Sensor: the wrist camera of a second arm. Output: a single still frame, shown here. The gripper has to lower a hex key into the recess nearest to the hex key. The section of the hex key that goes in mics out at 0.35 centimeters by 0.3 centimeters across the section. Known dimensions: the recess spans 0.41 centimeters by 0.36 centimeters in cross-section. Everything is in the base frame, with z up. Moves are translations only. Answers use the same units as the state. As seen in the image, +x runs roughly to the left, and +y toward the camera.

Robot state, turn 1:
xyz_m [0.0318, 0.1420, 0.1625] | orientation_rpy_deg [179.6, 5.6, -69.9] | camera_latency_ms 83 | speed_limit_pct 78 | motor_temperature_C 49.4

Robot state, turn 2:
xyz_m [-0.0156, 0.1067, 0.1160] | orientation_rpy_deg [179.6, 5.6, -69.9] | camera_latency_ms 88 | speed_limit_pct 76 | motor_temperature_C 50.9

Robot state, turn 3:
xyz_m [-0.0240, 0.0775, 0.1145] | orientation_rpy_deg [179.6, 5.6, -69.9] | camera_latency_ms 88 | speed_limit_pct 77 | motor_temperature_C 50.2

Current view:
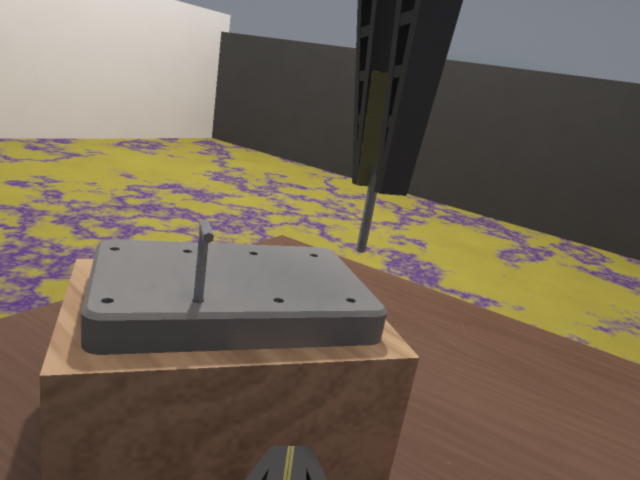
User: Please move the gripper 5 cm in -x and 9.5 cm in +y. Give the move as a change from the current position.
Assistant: [-0.0500, 0.0950, 0.0000]
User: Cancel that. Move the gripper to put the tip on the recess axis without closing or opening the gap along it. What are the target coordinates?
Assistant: [-0.0240, 0.0774, 0.1145]
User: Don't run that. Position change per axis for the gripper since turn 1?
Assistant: [-0.0558, -0.0645, -0.0480]
